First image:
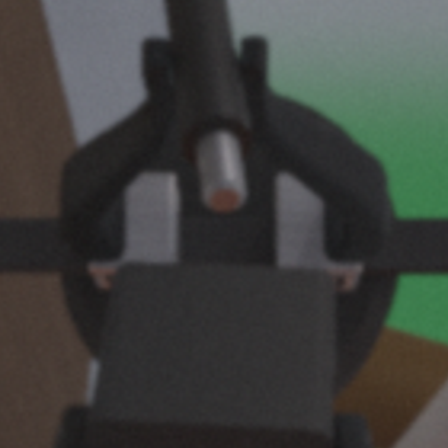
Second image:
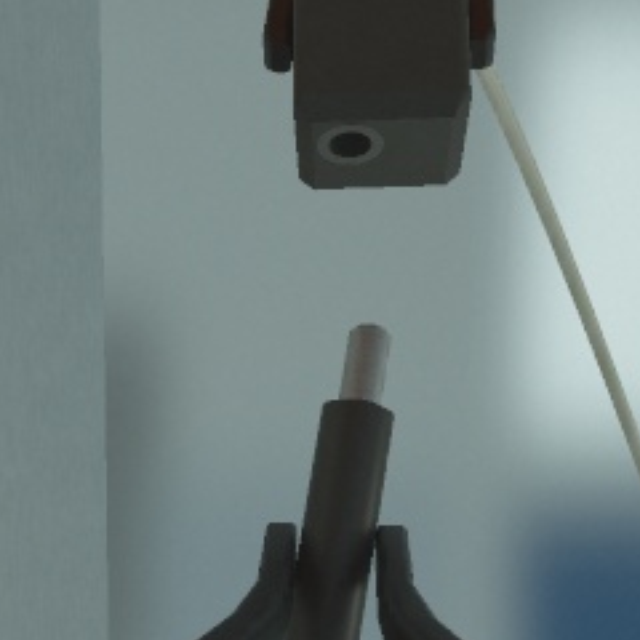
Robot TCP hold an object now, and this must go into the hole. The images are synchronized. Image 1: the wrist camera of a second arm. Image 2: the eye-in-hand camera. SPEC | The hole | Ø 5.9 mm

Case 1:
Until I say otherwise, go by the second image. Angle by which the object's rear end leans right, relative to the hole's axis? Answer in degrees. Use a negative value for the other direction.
-9
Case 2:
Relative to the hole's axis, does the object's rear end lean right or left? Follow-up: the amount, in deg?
Left, 9°
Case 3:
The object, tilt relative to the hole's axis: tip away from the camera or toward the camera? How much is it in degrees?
Toward, 5°
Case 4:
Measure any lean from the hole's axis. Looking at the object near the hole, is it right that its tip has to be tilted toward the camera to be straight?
No
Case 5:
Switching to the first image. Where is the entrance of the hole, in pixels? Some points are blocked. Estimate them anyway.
(187, 339)
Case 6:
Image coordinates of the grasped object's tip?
(225, 199)
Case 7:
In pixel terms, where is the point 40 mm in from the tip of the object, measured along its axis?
(197, 16)
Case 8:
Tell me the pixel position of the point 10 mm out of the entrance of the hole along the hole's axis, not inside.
(194, 283)
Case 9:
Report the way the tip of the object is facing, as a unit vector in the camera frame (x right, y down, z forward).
[0.07, 0.78, -0.62]
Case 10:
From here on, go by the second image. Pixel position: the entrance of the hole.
(350, 144)
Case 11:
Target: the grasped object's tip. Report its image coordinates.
(371, 329)
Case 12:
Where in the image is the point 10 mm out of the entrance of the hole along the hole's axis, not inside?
(350, 210)
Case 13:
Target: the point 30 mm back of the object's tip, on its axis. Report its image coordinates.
(334, 556)
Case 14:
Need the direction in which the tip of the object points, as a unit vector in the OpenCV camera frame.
[0.17, -0.98, 0.14]
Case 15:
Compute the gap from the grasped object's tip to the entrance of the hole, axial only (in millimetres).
27.5 mm
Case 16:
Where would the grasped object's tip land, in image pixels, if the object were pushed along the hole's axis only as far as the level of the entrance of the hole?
(369, 141)
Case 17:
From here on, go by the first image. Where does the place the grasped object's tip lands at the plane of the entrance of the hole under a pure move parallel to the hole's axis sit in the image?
(210, 345)
